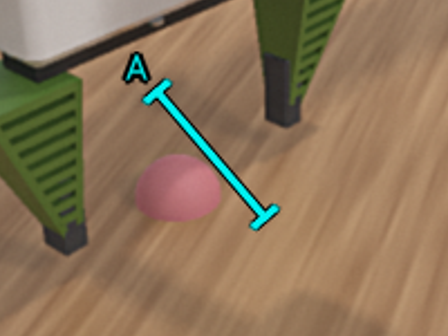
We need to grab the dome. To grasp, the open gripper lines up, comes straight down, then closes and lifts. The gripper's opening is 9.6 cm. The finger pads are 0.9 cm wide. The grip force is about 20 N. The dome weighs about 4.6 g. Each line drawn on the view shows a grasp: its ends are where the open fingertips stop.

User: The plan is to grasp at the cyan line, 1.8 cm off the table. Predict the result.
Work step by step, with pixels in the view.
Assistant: Open fingertips: [157, 91] and [264, 217]
Way in: clear.
Between the pads: nothing. They close 0.4 cm short of it.
Answer: The fingers miss it, and close on air.
